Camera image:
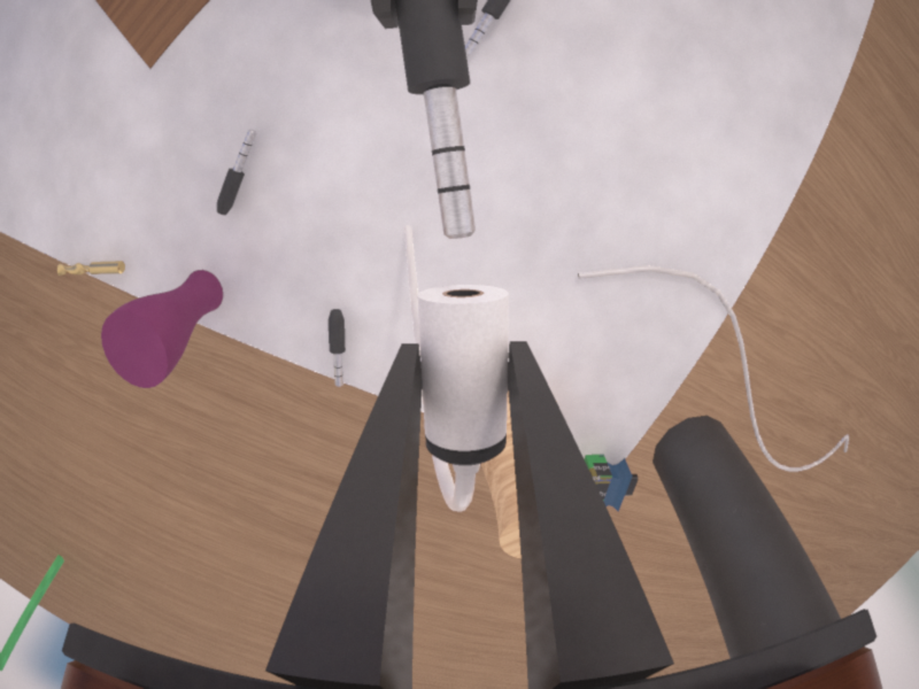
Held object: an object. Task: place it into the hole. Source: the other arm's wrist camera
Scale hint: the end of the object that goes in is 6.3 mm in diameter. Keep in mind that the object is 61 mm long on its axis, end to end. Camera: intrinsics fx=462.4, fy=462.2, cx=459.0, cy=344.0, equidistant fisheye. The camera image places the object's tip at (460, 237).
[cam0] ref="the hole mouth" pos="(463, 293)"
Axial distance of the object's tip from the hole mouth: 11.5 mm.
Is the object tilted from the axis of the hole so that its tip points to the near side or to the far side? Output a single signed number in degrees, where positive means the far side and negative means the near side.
1
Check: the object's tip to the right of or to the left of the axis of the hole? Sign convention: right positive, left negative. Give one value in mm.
-0.3
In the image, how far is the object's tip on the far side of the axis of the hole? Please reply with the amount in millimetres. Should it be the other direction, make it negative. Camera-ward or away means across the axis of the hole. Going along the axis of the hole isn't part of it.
-1.4
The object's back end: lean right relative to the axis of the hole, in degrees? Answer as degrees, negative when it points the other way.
-6
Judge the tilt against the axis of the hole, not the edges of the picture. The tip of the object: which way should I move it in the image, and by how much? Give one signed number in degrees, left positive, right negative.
6°
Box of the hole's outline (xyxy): [446, 289, 479, 296]
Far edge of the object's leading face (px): (460, 236)
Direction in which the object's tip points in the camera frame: [0.13, 0.94, 0.32]
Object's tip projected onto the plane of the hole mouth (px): (461, 294)
